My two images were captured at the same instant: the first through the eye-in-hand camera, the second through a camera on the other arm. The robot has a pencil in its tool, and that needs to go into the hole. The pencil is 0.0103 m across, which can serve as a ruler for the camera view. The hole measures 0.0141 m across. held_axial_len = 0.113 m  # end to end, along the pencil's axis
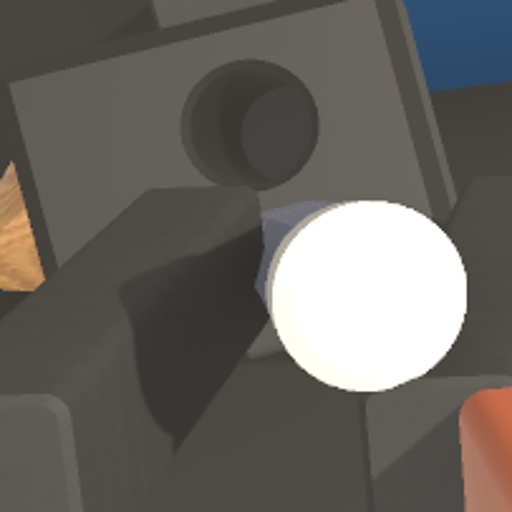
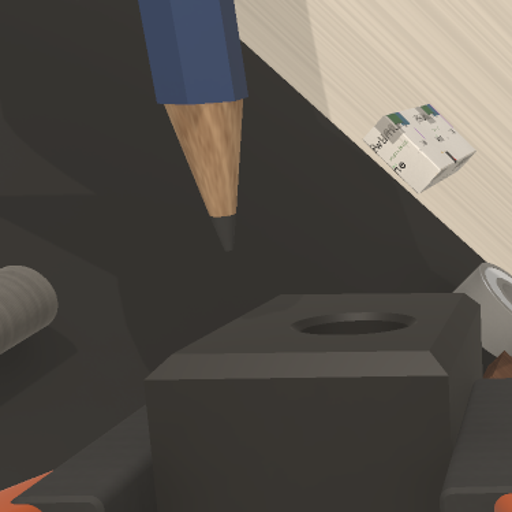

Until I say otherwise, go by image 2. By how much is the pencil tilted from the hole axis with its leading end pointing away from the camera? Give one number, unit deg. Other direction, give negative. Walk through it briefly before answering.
If it were straight, the pencil would be seen about 84° from end-on
It's seen about 77° from end-on
Its back end leans 84 - 77 = 7° towards the camera, so its leading end points away from the camera
Answer: 7
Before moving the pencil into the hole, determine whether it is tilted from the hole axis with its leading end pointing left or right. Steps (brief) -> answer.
Leading end at [228, 249]
20 mm back along its center line: [201, 84]
If it were straight, that would be at [215, 84]
The difference has a component of 12.4 px left
At about 9.05 px/mm, that's 12.4 / 9.05 = 1.4 mm
Its back end leans asin(1.4 / 20) = 4° that way, so its leading end points right
Answer: right
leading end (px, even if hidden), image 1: [284, 243]
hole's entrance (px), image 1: [250, 125]
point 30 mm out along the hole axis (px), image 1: [210, 117]
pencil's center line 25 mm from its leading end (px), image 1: [294, 250]
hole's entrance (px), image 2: [354, 322]
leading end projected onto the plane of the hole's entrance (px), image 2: [235, 326]
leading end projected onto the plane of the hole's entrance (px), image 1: [294, 240]
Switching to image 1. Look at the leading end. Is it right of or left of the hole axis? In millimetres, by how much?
right, 5.2 mm
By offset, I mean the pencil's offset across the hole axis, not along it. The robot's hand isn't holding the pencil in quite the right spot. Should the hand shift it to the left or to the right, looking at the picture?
It should shift it to the left.
